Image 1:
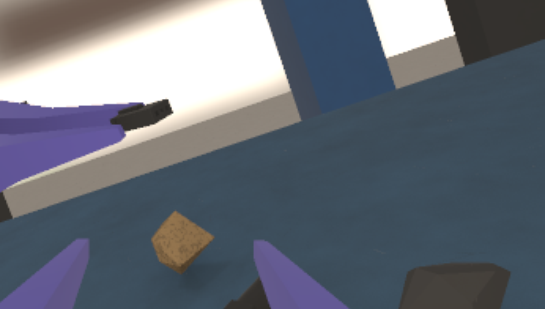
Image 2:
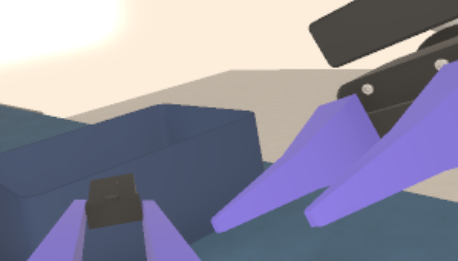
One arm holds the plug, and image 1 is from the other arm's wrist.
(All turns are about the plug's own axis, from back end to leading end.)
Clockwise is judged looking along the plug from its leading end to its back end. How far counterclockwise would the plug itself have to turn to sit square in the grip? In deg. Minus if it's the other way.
11
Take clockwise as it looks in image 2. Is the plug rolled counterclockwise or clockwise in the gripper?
Counterclockwise
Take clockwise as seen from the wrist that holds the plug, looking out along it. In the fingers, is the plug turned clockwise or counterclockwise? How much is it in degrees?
Counterclockwise, 11°
